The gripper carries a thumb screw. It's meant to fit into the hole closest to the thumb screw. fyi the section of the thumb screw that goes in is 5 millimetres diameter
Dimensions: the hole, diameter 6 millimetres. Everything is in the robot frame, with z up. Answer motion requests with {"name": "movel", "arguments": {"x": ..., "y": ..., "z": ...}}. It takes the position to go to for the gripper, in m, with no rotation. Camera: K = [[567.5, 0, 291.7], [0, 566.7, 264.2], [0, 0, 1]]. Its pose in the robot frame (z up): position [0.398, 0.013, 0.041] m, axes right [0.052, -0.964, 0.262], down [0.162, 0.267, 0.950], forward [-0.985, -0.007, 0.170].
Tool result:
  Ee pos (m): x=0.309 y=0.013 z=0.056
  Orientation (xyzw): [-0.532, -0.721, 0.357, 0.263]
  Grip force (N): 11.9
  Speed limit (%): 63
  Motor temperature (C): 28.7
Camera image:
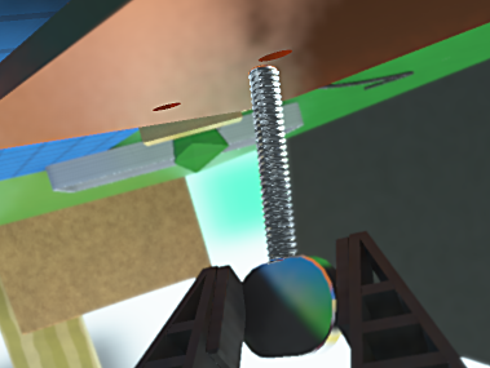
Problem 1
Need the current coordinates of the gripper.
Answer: x=0.309 y=0.013 z=0.056

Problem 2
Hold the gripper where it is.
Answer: {"name": "movel", "arguments": {"x": 0.309, "y": 0.013, "z": 0.056}}

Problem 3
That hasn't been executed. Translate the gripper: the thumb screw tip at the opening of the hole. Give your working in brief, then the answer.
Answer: Now at x=0.309 y=0.013 z=0.056
Move by x=-0.002 y=-0.003 z=-0.002
x: 0.309 - 0.002 = 0.307
y: 0.013 - 0.003 = 0.010
z: 0.056 - 0.002 = 0.054
Answer: {"name": "movel", "arguments": {"x": 0.307, "y": 0.010, "z": 0.054}}

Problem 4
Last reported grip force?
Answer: 11.9 N
